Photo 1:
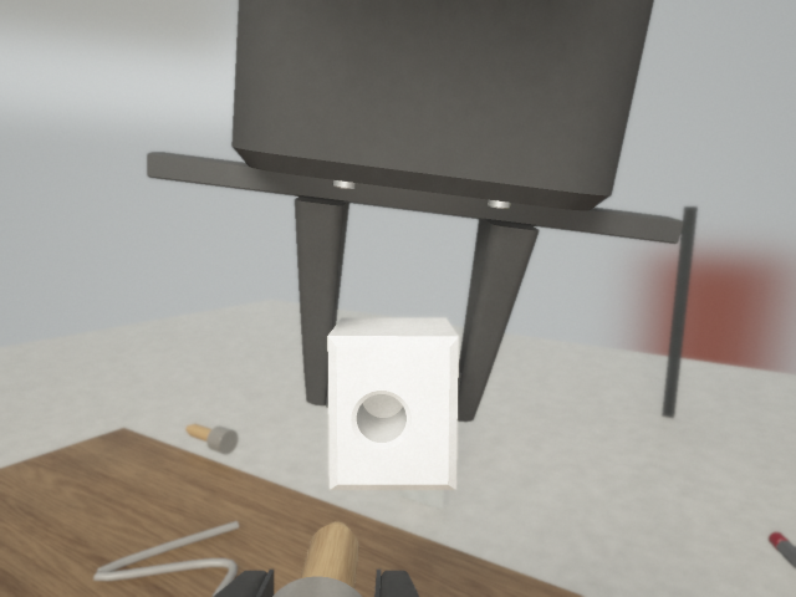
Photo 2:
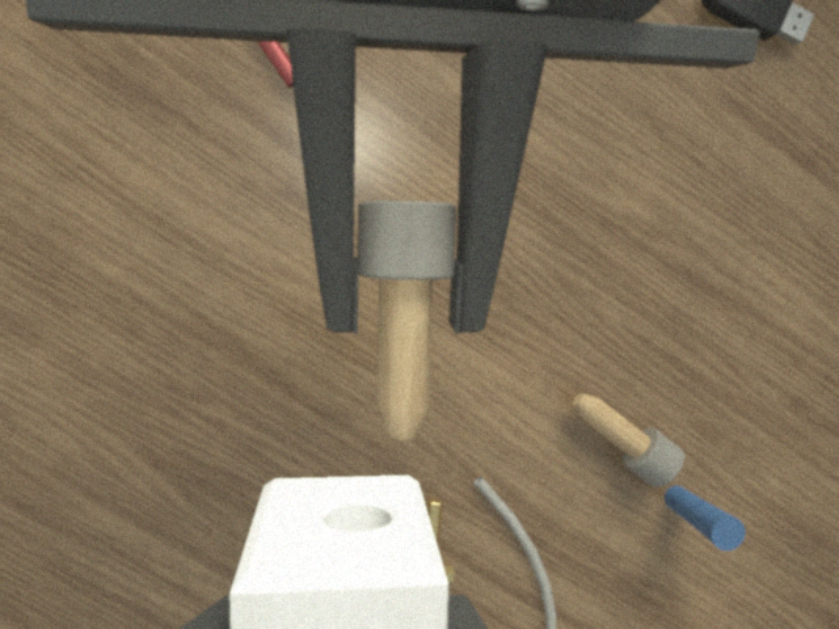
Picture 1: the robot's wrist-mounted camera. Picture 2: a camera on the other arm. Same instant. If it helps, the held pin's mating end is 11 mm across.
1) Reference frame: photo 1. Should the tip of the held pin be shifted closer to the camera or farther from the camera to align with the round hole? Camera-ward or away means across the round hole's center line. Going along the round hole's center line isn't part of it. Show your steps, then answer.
Photo 1: tip at (337, 534), round hole at (381, 420)
Photo 2: tip at (402, 435), round hole at (357, 512)
Let g be the gap along the axis, d the offset away from photo 1's camera, and s the offset to the right in photo 1
s ≈ -6.1 mm
In photo 1 it looks 26.6 mm out along the axis: 0.29 g + 0.95 d + 0.07 s = 26.6
In photo 2 it looks 15.7 mm out along the axis: 0.91 g + 0.42 d + 0.05 s = 15.7
Solving: g = 5.2 mm, d = 26.9 mm
Answer: Closer
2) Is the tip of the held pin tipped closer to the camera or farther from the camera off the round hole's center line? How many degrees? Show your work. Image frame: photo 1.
If it were straight, the held pin would be seen about 27° from end-on
It's seen about 27° from end-on
Its rear end leans 27 - 27 = 0°
Answer: 0°
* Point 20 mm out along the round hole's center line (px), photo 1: (379, 449)
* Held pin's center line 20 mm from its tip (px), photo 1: (327, 583)
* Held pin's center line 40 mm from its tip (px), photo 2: (406, 246)
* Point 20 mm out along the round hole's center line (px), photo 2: (358, 400)
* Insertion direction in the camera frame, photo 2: [-0.02, 0.99, 0.15]
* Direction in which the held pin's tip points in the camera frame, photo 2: [-0.02, 0.99, 0.15]
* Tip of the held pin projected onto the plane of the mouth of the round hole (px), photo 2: (402, 458)
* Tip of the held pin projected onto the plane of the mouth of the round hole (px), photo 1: (339, 523)
